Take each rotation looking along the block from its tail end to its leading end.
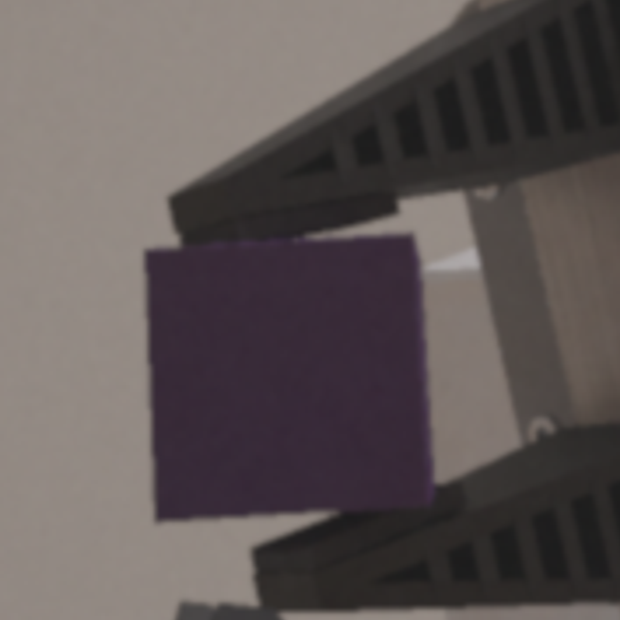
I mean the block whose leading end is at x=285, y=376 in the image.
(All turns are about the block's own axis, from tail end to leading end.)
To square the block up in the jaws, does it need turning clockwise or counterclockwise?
clockwise

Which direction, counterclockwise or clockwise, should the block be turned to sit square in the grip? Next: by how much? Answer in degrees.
clockwise, 9°
